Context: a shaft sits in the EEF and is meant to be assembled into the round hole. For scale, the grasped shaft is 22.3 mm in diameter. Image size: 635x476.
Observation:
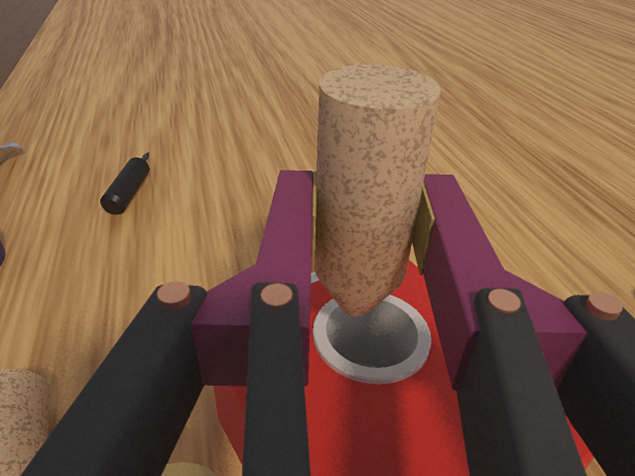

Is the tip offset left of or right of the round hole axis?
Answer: left
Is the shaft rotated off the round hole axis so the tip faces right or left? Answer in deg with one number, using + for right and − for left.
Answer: 0
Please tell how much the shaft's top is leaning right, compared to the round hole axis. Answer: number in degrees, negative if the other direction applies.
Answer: 0
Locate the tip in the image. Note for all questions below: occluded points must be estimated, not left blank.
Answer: (355, 304)
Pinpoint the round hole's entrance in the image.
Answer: (371, 330)
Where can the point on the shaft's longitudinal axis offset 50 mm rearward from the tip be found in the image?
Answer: (375, 124)
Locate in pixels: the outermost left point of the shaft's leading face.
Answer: (340, 302)
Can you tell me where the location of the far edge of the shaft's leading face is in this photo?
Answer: (357, 294)
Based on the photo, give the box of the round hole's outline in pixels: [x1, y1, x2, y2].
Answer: [326, 298, 418, 367]
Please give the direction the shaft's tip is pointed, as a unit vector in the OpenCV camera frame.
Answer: [-0.03, 0.79, 0.61]
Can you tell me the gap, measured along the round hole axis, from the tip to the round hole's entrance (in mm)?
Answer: 9.4 mm
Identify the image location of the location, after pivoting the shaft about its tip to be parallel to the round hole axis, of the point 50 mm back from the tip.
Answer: (376, 122)
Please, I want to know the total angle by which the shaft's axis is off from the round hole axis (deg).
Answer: 1°
